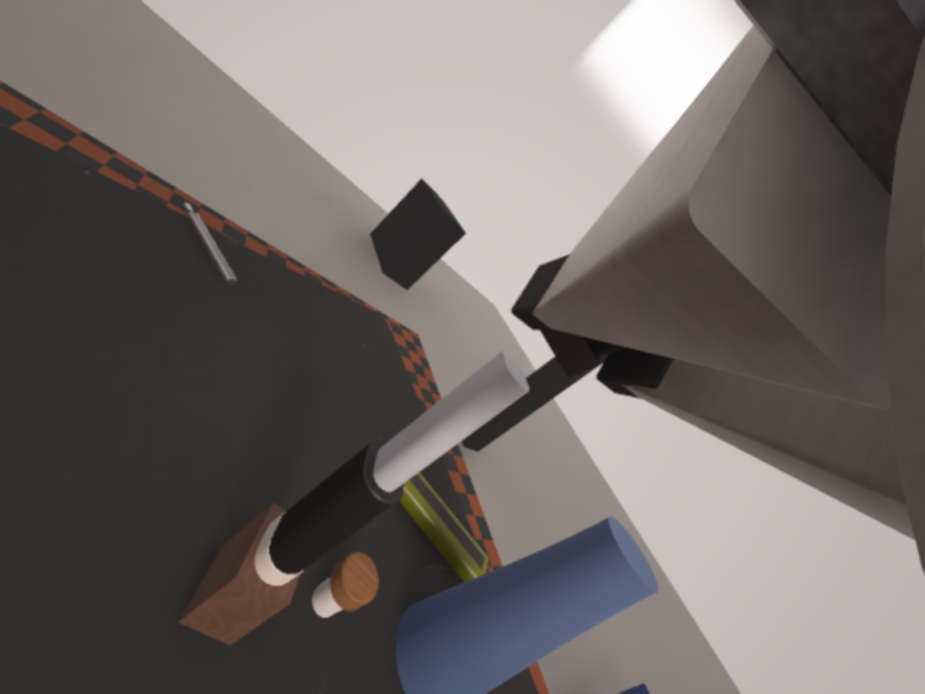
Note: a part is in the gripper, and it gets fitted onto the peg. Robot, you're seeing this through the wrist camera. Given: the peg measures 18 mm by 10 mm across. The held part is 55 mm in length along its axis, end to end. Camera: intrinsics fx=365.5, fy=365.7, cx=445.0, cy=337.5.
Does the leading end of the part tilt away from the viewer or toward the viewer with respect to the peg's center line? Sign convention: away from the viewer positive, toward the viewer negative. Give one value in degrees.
6
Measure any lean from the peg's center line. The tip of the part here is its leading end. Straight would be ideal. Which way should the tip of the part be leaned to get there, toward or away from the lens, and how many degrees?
Toward the lens, 6°
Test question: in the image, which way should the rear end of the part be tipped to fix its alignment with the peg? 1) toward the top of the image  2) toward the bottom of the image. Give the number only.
1
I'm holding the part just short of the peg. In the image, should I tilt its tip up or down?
Down
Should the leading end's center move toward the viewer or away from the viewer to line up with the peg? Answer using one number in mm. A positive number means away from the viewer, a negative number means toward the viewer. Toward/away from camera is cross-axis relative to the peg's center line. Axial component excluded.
3.9
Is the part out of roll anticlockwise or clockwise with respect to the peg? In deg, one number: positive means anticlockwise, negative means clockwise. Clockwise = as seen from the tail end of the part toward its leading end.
-27
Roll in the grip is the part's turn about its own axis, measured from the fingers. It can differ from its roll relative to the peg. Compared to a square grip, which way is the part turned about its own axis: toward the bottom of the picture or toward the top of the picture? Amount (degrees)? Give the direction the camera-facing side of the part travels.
up, 26 degrees
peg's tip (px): [515, 369]
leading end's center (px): [558, 345]
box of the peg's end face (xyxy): [502, 349, 529, 390]
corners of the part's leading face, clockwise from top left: [537, 327], [550, 317], [575, 359], [568, 380]
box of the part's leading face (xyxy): [537, 317, 575, 380]
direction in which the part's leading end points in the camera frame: [-0.77, 0.47, 0.43]
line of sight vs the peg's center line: 78 degrees
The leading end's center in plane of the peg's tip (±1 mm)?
no
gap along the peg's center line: 14.5 mm
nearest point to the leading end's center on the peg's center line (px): [555, 338]
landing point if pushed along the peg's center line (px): [517, 376]
